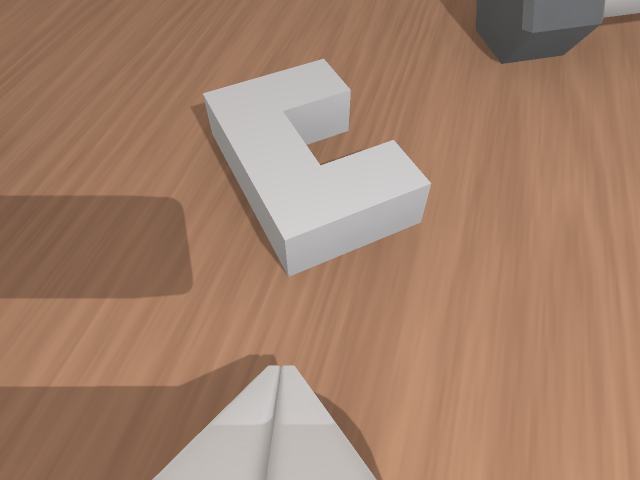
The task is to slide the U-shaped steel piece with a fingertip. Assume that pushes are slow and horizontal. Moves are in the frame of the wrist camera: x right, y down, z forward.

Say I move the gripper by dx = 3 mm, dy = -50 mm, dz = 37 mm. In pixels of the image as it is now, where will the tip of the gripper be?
(298, 197)

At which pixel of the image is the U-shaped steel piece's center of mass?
(299, 158)

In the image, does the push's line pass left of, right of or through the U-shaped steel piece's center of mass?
Through it

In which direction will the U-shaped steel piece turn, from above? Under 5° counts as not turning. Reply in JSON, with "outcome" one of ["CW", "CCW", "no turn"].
{"outcome": "no turn"}
